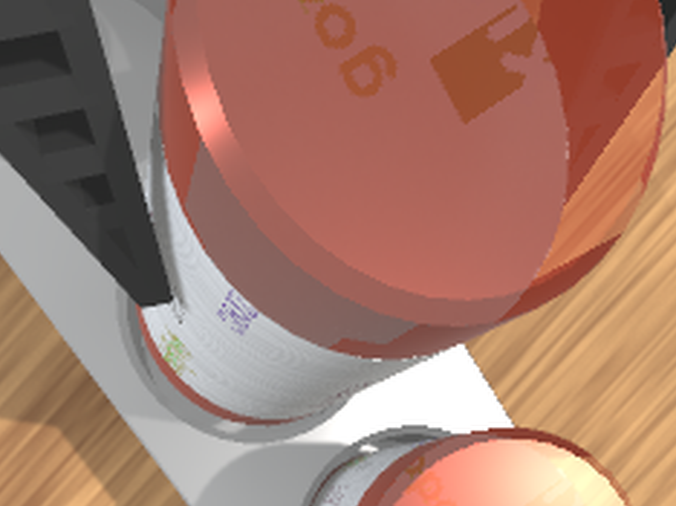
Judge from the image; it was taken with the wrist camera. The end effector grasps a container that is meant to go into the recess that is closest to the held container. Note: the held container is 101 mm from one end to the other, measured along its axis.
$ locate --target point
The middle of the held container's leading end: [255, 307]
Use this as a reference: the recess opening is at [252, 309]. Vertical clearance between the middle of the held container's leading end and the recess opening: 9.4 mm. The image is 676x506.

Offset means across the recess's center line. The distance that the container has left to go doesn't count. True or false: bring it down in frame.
False
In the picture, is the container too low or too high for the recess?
It's too low in the picture.
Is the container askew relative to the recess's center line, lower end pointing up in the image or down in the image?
Down
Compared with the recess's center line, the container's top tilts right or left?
Right
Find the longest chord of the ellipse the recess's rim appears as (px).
260 px
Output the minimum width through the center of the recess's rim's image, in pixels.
242 px
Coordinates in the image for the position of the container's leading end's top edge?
[253, 193]
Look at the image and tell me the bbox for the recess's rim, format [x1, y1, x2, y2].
[125, 178, 372, 434]
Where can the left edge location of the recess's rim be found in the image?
[125, 305]
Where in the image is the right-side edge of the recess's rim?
[372, 313]
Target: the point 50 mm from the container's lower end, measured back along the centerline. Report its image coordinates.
[313, 227]
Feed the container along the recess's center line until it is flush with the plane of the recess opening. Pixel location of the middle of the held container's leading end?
[254, 316]
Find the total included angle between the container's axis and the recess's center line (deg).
8°
